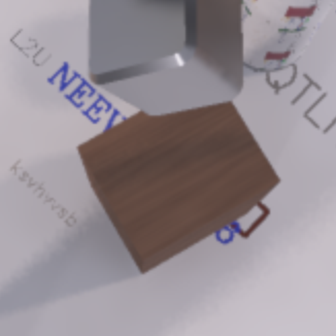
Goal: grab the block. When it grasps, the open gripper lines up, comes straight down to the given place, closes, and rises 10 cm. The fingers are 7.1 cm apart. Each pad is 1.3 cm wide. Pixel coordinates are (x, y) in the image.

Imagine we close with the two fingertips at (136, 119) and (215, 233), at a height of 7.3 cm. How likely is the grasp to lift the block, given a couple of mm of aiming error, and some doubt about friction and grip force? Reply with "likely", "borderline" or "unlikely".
likely
